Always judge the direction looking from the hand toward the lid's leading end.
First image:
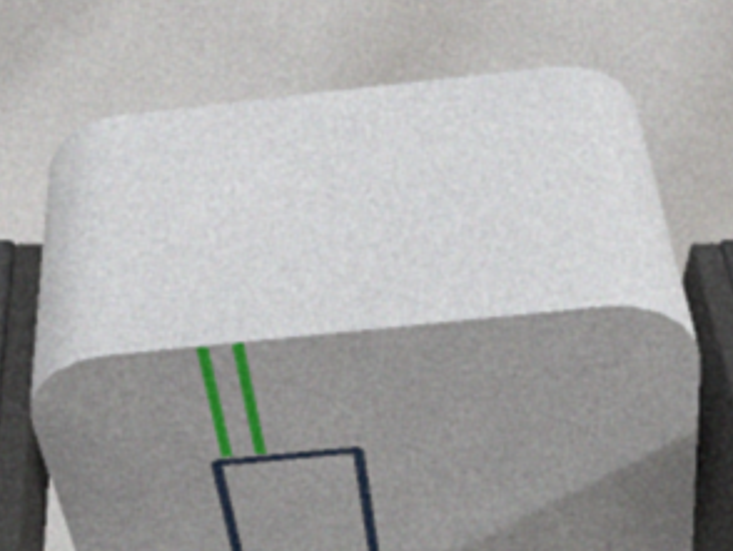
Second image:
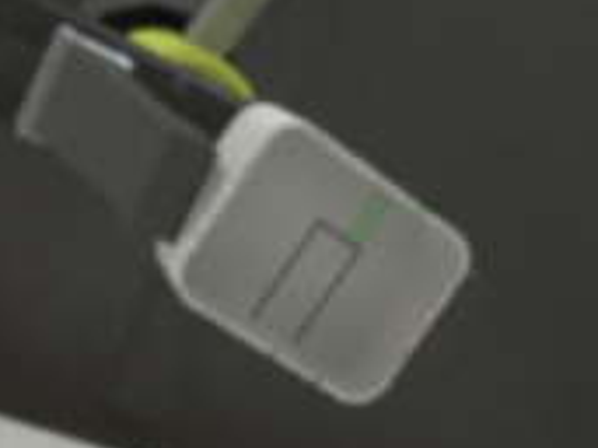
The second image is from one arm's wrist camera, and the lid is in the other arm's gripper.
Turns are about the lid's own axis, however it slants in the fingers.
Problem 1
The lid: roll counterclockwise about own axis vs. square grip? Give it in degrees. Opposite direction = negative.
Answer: 9
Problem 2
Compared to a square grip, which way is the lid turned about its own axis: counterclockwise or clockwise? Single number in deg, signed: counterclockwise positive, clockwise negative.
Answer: 9
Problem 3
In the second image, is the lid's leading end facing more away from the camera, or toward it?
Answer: Toward
